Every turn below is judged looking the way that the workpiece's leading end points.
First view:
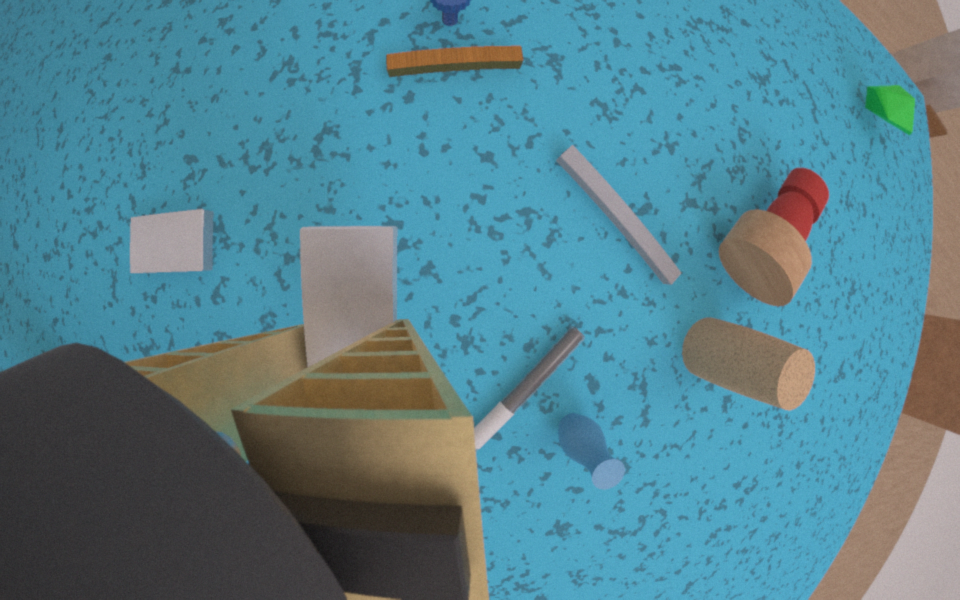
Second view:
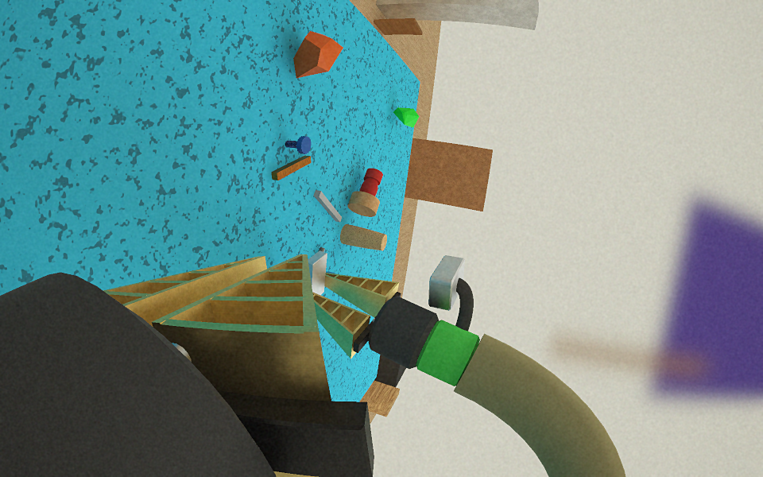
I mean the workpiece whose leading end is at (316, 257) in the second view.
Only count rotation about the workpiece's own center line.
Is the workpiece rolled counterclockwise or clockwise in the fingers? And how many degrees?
7 degrees clockwise
